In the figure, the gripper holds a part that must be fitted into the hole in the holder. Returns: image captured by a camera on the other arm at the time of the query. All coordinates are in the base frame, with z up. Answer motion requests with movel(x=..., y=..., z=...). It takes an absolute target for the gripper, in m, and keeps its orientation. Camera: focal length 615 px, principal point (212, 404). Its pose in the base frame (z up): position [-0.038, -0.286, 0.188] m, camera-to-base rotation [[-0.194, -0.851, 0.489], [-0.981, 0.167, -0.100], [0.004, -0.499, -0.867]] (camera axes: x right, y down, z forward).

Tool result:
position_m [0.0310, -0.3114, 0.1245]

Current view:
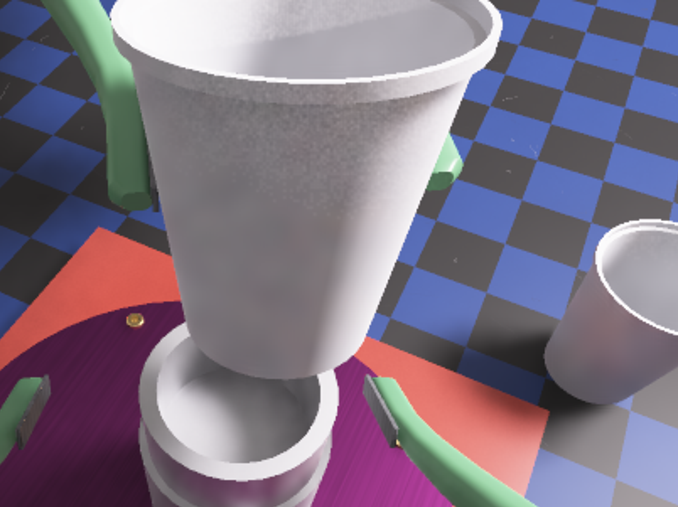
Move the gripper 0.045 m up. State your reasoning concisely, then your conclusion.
Now at [0.0310, -0.3114, 0.1245]
Move by [0.0000, 0.0000, 0.0450]
x: 0.0310 + 0.0000 = 0.0310
y: -0.3114 + 0.0000 = -0.3114
z: 0.1245 + 0.0450 = 0.1695
Answer: movel(x=0.0310, y=-0.3114, z=0.1695)
